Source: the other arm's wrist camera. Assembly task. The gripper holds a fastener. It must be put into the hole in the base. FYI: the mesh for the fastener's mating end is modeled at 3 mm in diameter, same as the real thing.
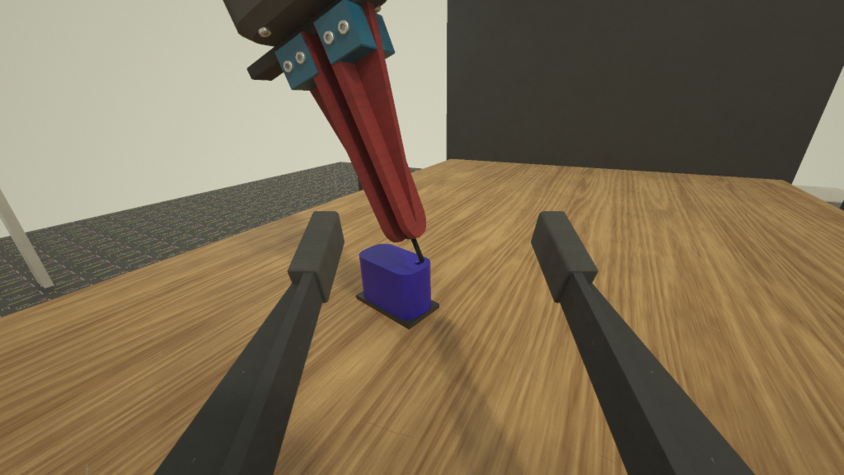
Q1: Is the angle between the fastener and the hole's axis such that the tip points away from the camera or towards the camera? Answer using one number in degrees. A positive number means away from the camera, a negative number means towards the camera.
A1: -8
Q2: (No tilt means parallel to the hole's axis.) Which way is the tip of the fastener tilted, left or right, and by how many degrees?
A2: Right, 19 degrees
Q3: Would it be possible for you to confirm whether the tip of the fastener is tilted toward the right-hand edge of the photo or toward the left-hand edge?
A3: It is tilted toward the right-hand edge.
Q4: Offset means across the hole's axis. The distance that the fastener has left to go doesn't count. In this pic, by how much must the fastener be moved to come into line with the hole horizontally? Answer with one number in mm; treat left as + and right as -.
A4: +3 mm
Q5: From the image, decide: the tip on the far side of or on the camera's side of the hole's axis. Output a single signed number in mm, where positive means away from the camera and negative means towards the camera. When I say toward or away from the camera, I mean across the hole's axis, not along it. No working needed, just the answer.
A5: -19
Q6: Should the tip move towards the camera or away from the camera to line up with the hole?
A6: away
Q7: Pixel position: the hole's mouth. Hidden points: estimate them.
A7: (417, 262)
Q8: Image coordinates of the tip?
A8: (422, 262)
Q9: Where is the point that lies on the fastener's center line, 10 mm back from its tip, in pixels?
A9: (416, 245)
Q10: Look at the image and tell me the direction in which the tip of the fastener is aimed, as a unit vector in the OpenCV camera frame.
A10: [0.35, 0.90, 0.25]
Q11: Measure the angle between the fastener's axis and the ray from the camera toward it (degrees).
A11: 72
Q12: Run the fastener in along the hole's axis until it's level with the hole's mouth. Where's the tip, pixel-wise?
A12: (423, 278)
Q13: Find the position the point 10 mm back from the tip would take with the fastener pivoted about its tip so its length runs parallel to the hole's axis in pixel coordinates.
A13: (422, 245)
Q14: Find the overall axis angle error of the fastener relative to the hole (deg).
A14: 21
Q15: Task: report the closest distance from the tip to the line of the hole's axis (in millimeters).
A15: 19
